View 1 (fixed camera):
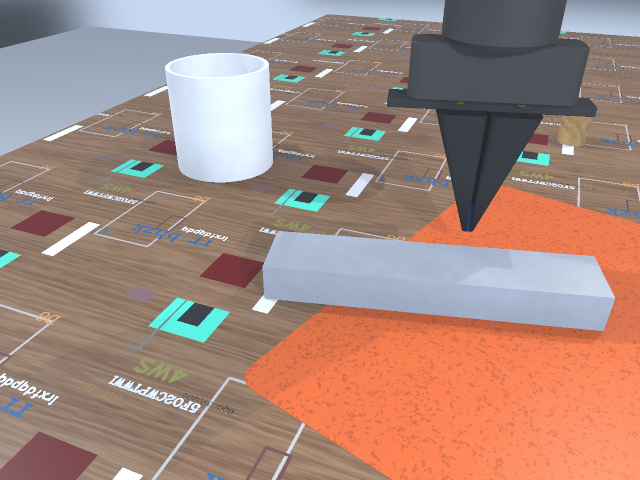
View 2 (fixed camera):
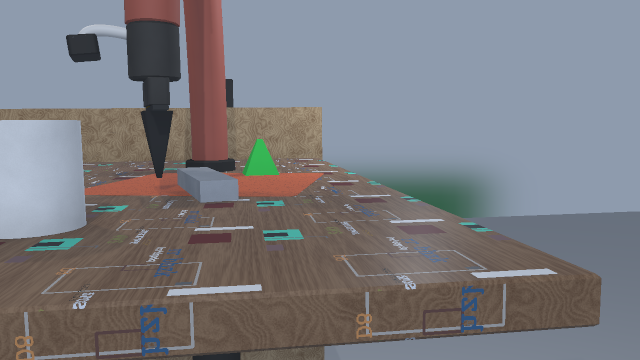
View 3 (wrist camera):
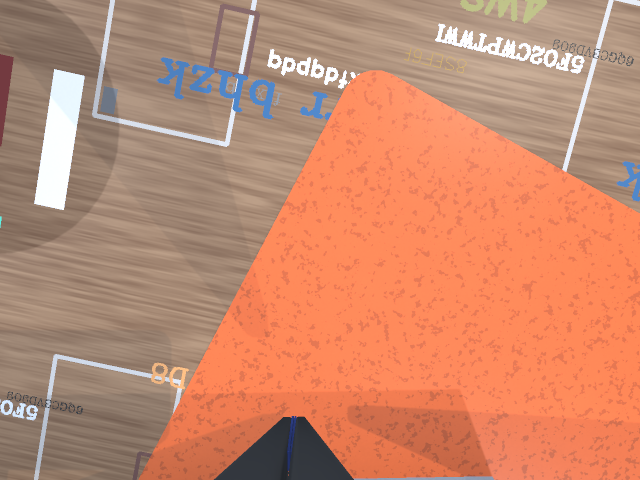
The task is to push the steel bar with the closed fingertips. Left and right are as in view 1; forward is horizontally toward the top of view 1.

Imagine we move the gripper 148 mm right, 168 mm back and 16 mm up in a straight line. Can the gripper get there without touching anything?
No
